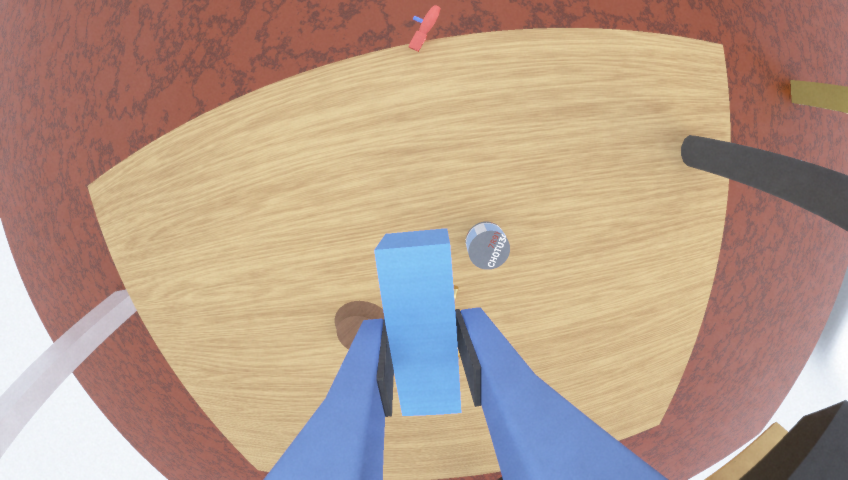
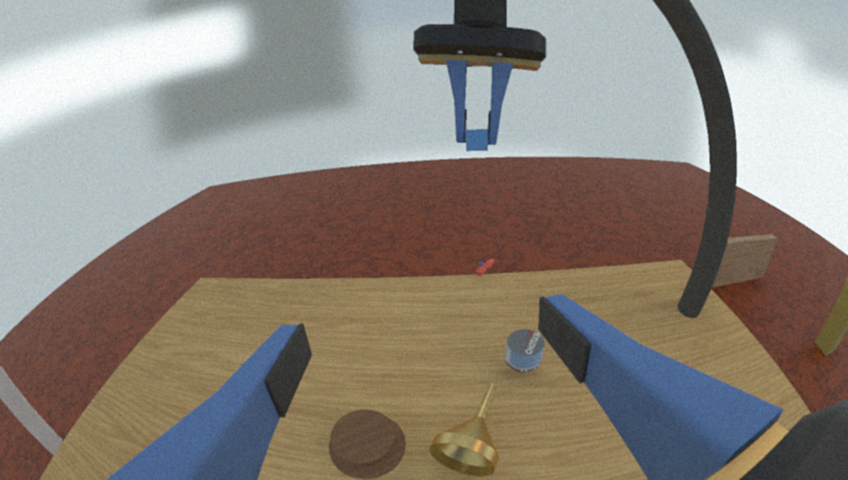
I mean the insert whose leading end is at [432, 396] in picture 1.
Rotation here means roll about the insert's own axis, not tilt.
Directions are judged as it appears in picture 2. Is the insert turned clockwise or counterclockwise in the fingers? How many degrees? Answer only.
5° counterclockwise
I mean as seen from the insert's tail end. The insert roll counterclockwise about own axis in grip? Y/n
No
